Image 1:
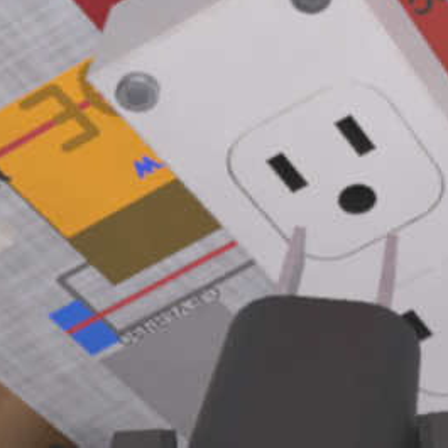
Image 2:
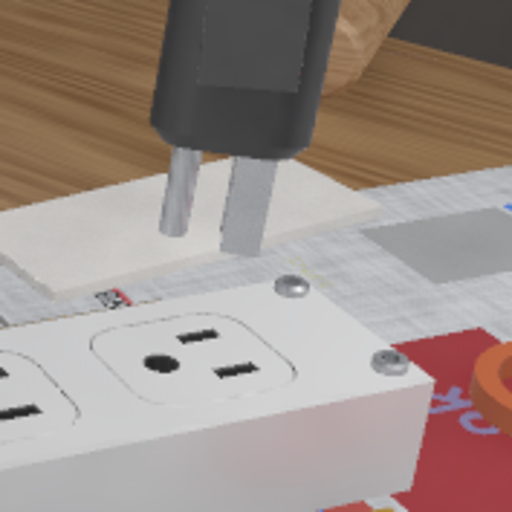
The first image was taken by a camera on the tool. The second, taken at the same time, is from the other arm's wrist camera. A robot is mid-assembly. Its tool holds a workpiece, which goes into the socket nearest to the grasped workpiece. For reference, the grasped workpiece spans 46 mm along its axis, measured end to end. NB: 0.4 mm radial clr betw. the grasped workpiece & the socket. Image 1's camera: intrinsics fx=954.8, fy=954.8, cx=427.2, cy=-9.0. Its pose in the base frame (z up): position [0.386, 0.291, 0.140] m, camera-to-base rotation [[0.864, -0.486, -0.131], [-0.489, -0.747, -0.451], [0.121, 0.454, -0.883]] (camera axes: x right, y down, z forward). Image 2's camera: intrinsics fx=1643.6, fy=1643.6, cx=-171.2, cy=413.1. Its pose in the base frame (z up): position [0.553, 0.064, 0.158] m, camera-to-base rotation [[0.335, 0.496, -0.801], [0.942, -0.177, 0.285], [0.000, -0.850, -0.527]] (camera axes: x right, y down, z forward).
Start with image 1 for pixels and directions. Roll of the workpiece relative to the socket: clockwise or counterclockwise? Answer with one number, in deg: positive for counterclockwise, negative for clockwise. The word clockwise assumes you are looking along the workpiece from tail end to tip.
-33

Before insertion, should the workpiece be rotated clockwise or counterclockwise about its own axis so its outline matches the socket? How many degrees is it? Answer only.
Counterclockwise, 33°

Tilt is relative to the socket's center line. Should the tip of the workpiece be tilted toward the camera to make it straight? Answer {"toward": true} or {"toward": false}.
{"toward": true}

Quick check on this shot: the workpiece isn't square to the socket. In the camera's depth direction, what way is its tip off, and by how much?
Away from the camera, 4°

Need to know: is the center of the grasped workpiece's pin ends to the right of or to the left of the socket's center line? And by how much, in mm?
Right, 0.1 mm

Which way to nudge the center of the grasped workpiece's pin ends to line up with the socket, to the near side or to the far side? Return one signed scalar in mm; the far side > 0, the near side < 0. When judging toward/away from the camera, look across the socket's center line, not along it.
0.1

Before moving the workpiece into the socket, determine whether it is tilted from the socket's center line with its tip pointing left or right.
Right
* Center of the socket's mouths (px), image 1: [338, 175]
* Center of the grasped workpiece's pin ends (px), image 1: [345, 276]
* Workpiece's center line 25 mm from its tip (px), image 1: [315, 420]
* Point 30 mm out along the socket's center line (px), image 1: [346, 315]
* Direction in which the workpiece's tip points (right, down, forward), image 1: [0.06, -0.39, 0.92]
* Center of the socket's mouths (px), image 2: [191, 357]
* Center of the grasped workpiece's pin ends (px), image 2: [207, 240]
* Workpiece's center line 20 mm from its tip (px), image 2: [230, 121]
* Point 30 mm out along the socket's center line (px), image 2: [212, 200]
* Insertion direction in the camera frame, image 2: [0.00, 0.85, 0.53]
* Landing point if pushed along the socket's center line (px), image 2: [191, 358]
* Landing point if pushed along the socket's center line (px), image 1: [339, 175]
